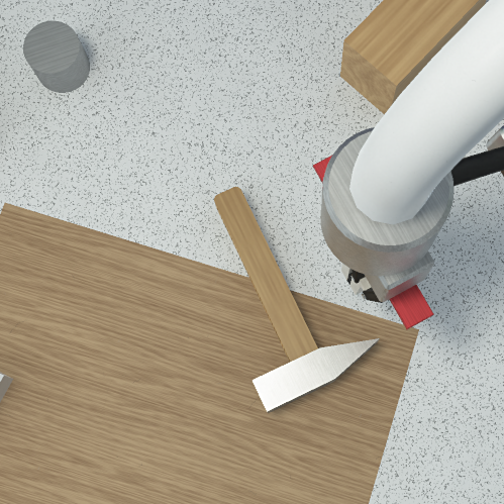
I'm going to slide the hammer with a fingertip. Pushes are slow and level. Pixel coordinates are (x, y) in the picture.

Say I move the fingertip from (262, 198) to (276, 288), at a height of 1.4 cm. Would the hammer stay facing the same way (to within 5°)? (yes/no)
no

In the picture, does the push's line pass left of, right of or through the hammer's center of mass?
Left of it

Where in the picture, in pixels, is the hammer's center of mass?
(304, 365)

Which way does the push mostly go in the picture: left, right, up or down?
down
